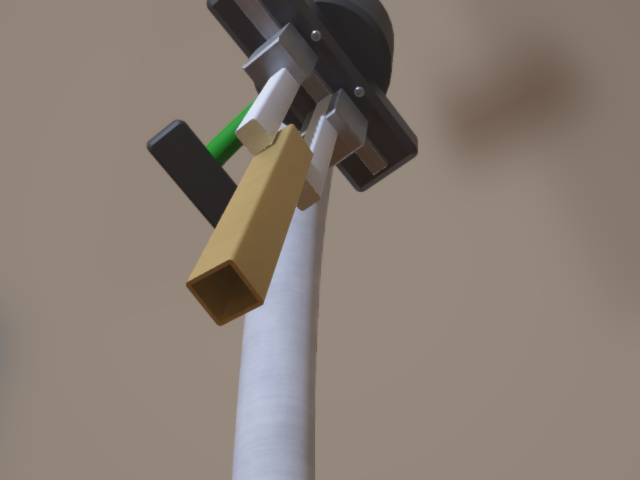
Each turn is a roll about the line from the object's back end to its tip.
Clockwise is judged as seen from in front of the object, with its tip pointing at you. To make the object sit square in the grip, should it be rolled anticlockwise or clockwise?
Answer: Anticlockwise
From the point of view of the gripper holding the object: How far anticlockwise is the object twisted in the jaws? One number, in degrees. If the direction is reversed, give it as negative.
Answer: 6
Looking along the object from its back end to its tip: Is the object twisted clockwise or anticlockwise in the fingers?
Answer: Anticlockwise
